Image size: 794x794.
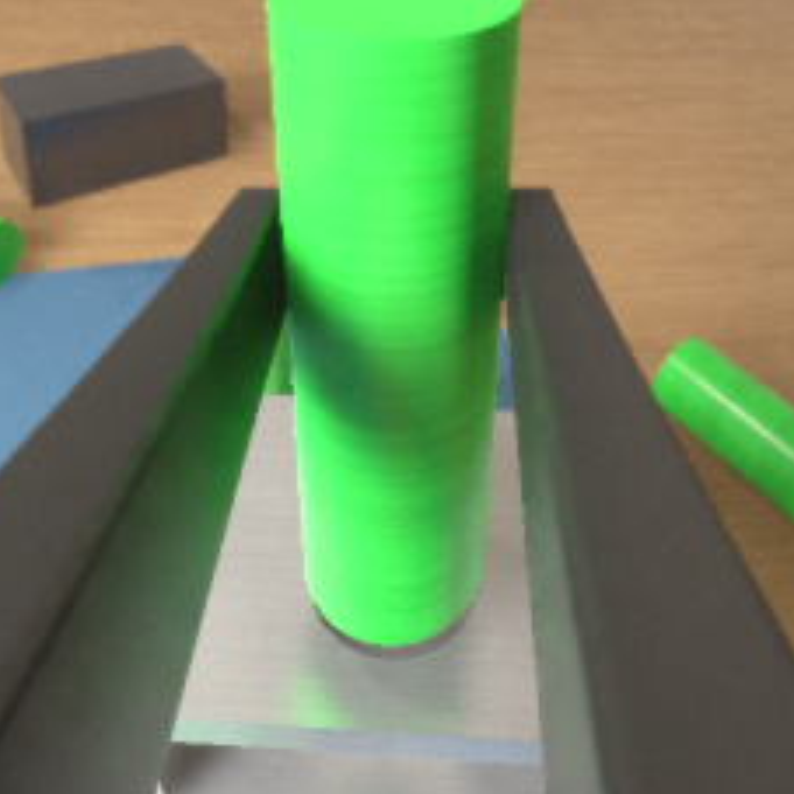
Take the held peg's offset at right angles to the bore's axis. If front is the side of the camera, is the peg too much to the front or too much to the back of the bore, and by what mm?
Too much to the front, 4.9 mm.

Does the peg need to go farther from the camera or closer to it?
Farther from the camera, by 4.9 mm.

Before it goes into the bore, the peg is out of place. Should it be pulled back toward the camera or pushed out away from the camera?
Pushed out

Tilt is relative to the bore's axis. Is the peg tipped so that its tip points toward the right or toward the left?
Its tip points toward the right.

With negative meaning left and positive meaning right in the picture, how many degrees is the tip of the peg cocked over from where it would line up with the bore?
2°

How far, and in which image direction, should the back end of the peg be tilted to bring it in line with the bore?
2° to the right
